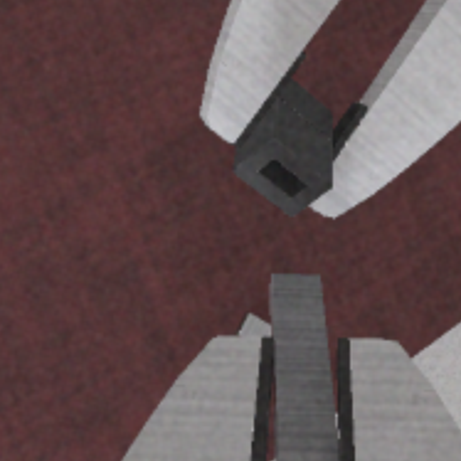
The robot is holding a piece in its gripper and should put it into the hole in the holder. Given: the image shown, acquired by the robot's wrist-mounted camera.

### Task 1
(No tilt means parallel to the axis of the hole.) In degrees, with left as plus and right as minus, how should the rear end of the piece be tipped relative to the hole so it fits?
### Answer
+4°

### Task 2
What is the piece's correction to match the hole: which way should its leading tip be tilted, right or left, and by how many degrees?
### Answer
Right, 4 degrees

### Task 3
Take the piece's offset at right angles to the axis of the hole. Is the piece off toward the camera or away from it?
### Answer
away

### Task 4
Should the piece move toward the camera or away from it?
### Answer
toward

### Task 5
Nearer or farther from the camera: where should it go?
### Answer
nearer

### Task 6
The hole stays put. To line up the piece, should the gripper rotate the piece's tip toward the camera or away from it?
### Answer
Rotate the tip 5° toward the camera.

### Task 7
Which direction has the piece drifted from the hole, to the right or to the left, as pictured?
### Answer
It has drifted to the right.

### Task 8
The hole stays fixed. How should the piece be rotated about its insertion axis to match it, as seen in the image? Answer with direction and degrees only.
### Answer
clockwise 39 degrees

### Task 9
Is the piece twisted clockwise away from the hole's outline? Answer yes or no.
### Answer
No

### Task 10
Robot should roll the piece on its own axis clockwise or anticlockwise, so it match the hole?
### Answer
clockwise
